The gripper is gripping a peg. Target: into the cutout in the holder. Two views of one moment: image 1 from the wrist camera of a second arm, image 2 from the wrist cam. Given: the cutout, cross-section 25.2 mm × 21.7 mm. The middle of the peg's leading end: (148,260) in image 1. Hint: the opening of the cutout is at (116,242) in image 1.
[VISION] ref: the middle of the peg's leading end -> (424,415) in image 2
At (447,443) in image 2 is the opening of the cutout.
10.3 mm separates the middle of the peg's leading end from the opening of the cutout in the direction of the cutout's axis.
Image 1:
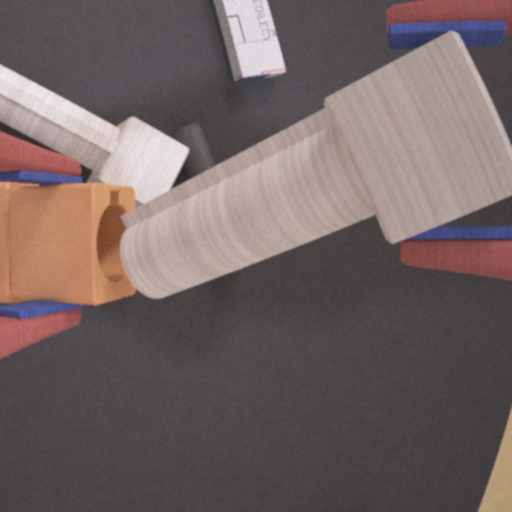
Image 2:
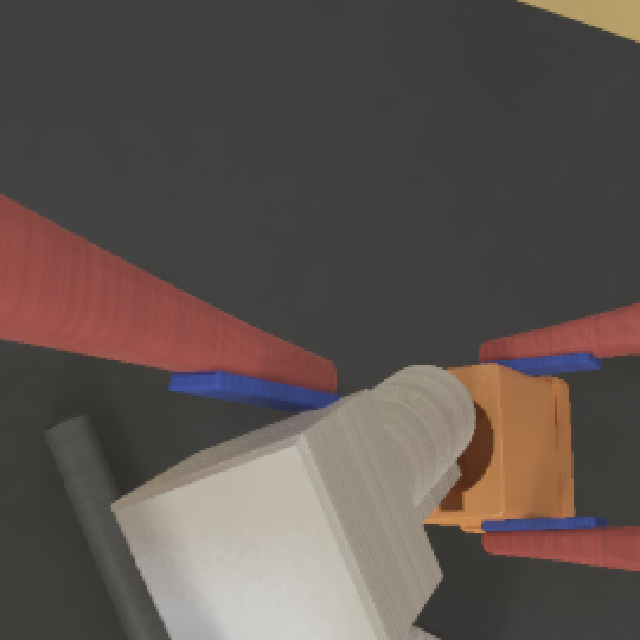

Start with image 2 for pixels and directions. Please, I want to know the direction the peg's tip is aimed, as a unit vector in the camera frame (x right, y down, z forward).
[0.30, -0.31, 0.90]
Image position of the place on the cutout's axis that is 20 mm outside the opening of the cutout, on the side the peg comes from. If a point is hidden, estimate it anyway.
(396,434)
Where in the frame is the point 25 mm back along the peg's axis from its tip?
(392,445)
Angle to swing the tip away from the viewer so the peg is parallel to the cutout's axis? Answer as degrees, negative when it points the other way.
-21
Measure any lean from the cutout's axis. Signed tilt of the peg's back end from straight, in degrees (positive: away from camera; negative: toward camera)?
-21°
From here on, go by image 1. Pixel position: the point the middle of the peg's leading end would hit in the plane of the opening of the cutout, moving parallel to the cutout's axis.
(115,259)
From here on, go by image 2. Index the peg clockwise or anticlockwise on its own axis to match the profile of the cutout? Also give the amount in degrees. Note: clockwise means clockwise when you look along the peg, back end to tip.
12 degrees clockwise
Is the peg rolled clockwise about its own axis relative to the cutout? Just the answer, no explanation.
no
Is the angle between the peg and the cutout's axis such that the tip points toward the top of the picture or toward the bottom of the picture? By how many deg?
16 degrees up
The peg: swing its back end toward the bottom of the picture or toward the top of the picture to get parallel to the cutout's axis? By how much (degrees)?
16 degrees up
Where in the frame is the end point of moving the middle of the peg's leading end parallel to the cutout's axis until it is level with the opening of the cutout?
(450,421)
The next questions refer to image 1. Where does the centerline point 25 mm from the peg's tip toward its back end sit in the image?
(221,228)
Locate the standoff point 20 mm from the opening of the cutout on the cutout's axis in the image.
(183,243)
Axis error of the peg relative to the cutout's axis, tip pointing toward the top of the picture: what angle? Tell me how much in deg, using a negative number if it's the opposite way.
-20
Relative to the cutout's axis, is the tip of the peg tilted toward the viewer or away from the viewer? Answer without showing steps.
away
